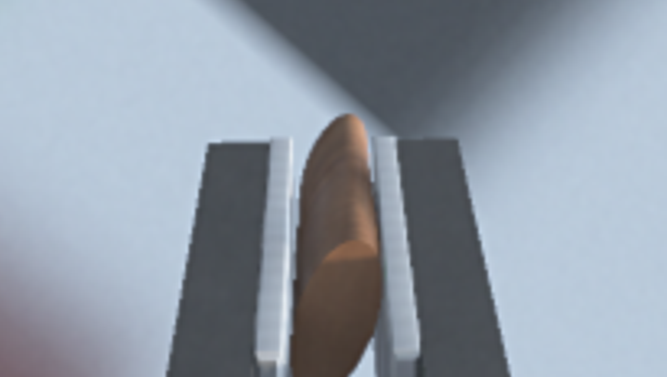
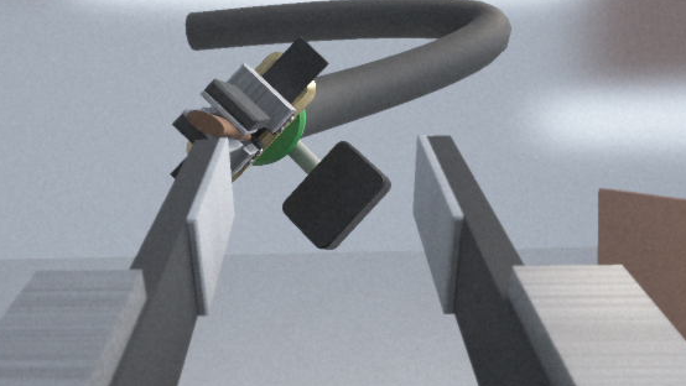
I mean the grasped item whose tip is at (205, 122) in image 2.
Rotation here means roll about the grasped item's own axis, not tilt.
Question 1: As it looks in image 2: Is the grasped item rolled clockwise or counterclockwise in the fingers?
Counterclockwise
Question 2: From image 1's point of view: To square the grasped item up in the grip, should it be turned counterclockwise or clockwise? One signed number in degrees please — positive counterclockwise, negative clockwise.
+18
